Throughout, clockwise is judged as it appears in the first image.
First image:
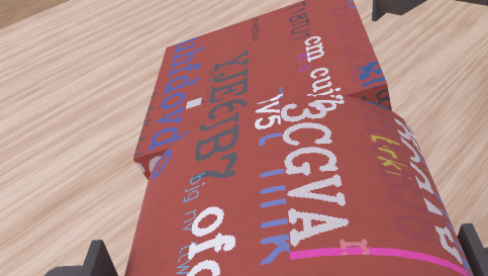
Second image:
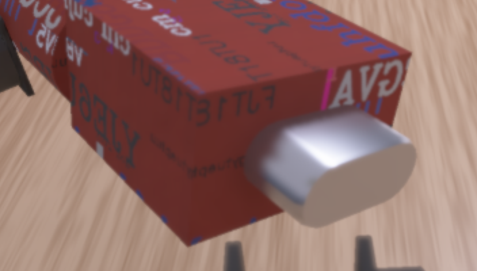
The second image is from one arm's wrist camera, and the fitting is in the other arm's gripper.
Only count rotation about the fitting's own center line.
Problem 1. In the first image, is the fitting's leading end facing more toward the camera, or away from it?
Away
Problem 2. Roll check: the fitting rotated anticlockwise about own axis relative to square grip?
Yes
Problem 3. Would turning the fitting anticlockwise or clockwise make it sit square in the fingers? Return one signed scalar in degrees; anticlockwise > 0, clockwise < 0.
-16
